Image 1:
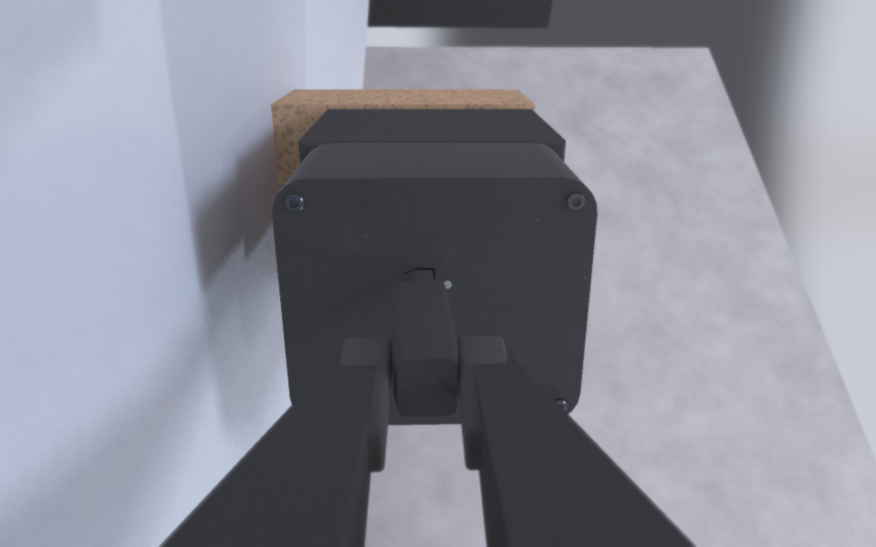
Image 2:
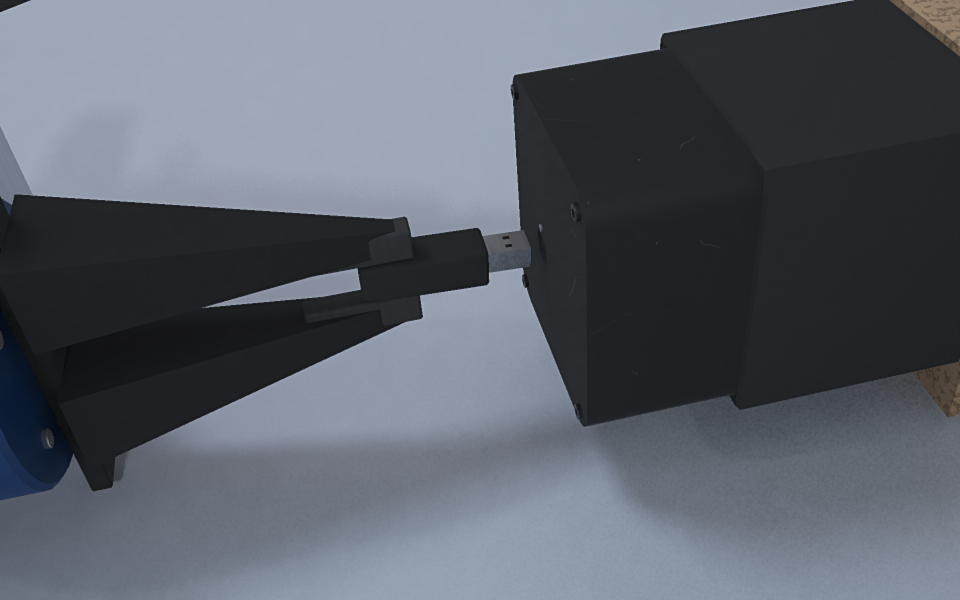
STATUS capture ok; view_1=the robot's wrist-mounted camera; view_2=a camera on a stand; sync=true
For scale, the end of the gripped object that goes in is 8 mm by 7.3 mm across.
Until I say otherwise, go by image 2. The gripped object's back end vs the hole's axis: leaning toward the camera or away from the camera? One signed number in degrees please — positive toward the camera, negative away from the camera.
1.0
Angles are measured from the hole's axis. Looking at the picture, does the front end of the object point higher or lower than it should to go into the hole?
lower
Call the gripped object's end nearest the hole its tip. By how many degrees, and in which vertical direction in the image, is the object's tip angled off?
2.6° down
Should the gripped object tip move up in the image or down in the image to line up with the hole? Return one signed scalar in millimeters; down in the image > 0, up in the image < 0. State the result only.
0.3
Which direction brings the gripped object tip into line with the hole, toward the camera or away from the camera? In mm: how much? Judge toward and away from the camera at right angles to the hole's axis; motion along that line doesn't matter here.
1.3 mm toward
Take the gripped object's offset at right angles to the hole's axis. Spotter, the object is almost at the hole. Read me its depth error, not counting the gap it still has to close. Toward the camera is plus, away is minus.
-1.3 mm
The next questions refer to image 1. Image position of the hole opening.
(419, 284)
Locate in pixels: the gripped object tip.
(416, 285)
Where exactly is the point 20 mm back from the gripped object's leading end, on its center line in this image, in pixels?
(420, 323)
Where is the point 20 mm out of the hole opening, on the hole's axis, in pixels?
(419, 321)
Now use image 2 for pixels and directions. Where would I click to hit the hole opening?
(542, 247)
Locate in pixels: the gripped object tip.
(528, 249)
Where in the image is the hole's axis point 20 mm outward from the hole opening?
(469, 262)
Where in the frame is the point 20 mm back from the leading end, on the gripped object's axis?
(454, 260)
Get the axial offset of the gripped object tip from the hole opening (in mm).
3.6
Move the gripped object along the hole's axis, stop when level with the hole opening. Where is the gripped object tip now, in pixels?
(541, 246)
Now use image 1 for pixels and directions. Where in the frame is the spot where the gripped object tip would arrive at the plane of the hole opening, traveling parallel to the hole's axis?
(416, 279)
